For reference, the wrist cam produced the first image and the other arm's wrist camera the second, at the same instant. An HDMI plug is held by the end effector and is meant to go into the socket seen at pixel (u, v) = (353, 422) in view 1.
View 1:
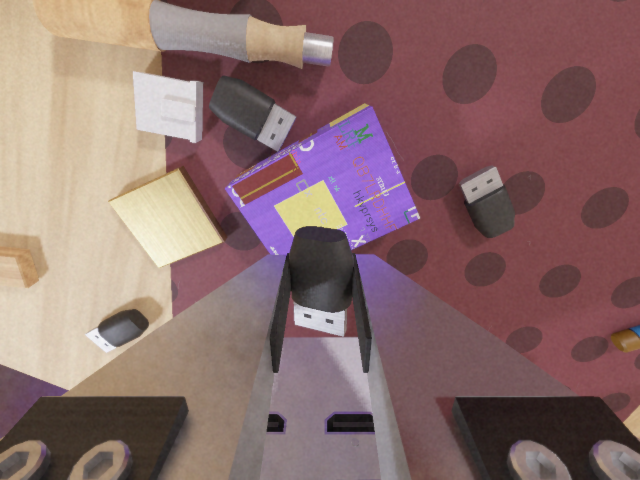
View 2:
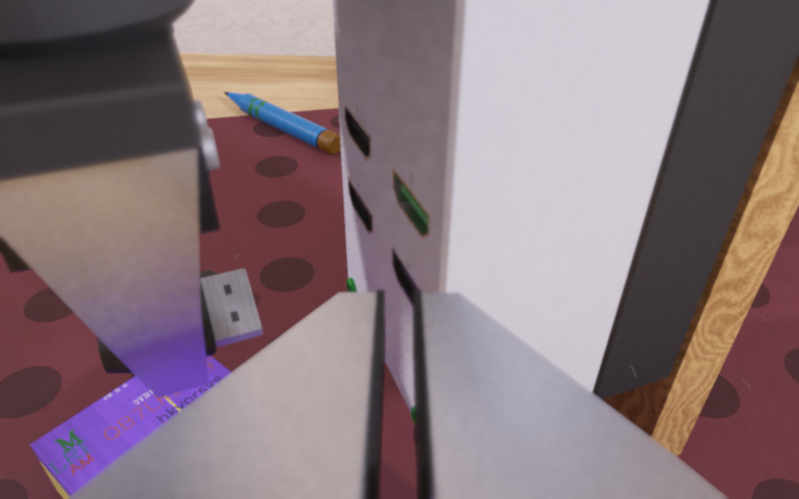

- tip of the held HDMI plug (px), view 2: (254, 302)
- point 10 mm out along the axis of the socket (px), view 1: (354, 398)
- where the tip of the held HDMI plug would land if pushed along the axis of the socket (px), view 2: (375, 273)
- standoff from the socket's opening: 0.025 m
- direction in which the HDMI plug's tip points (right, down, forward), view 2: [0.93, -0.23, 0.30]
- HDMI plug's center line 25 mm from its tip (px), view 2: (119, 336)
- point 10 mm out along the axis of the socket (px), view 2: (313, 217)
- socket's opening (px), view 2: (360, 207)
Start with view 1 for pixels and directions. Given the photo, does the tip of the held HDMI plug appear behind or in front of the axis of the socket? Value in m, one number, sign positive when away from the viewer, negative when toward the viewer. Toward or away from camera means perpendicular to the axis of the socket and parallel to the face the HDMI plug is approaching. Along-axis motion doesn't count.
0.010
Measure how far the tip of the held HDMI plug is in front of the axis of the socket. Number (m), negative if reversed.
-0.010
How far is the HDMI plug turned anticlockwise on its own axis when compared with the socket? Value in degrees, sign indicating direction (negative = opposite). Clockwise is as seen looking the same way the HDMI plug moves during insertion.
-20
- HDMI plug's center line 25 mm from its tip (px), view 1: (320, 245)
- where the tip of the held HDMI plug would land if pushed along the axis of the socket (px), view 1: (321, 388)
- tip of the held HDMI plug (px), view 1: (321, 325)
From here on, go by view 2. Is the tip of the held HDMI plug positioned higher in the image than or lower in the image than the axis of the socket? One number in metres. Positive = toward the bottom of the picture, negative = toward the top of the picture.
0.014
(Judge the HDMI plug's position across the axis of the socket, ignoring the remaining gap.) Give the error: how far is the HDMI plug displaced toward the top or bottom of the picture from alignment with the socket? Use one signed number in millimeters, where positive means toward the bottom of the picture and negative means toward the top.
+14 mm
